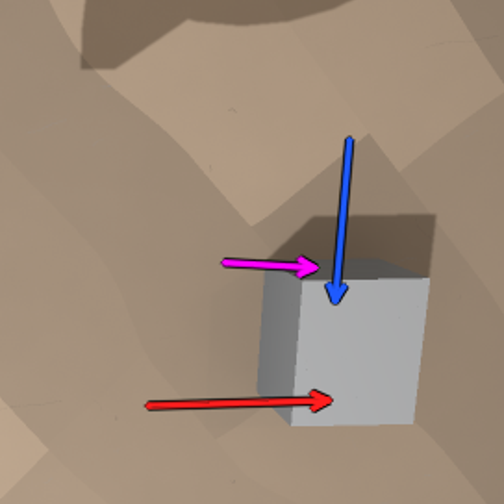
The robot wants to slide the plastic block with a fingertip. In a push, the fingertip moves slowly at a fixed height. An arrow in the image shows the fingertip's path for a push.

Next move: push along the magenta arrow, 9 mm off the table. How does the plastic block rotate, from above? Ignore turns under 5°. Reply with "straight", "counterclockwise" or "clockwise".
clockwise

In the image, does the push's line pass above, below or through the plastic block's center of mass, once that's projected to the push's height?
Above it

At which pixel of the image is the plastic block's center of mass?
(336, 339)

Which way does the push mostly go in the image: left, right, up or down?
right

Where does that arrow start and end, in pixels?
From (224, 262) to (314, 267)
